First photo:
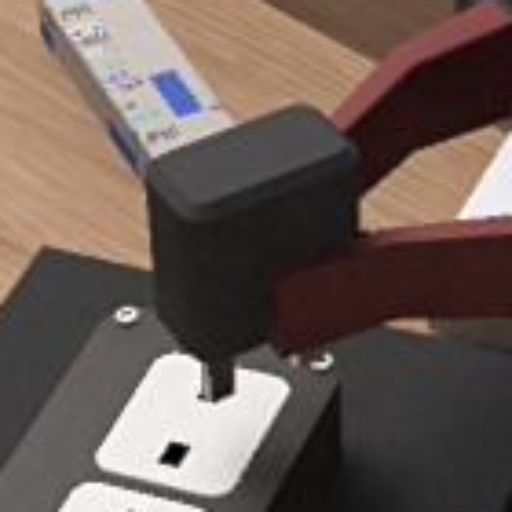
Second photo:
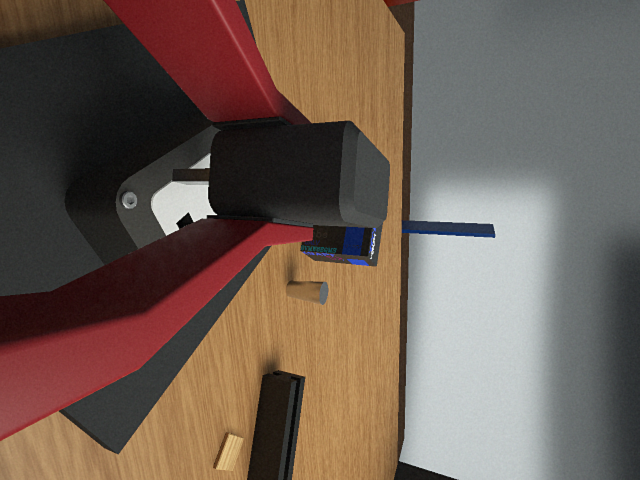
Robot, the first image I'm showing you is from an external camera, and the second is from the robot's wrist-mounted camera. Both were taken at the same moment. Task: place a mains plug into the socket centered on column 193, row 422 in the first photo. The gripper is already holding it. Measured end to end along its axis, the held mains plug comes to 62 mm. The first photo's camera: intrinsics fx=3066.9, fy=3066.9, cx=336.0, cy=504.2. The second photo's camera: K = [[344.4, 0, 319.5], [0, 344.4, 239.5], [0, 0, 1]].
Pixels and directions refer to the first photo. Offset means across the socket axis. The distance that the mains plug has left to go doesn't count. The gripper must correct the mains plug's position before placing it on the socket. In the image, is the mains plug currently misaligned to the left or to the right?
To the right
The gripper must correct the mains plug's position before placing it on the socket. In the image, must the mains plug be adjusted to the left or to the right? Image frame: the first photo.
To the left
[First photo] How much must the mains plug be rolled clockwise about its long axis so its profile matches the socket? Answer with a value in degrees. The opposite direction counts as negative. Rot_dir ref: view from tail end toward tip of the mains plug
-38
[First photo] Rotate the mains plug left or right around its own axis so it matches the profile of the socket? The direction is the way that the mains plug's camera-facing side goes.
Right
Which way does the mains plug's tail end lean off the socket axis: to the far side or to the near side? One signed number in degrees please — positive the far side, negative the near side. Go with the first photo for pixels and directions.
0
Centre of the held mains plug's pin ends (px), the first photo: [263, 378]
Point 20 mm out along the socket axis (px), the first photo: [188, 355]
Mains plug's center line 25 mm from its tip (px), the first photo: [258, 291]
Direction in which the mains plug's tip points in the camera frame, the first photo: [0.02, 0.72, 0.70]
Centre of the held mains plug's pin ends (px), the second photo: [202, 182]
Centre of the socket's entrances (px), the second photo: [202, 207]
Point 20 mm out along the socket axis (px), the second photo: [243, 209]
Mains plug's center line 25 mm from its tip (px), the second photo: [262, 182]
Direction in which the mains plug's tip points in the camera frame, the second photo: [-0.92, -0.06, 0.40]
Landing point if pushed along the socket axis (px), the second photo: [176, 183]
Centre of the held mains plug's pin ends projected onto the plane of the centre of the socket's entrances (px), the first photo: [265, 419]
